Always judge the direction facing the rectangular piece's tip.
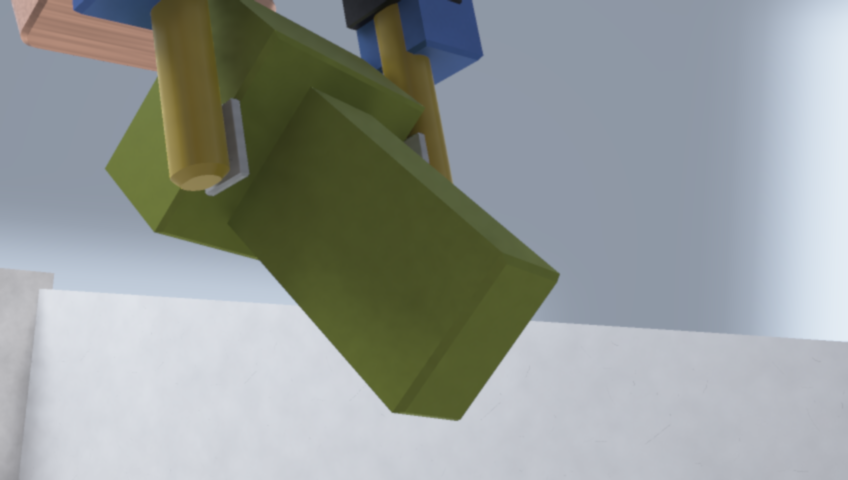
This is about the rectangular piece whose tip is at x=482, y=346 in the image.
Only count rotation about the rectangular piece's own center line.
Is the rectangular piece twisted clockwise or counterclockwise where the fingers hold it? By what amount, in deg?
Clockwise, 11°

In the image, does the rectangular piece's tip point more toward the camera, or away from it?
Toward
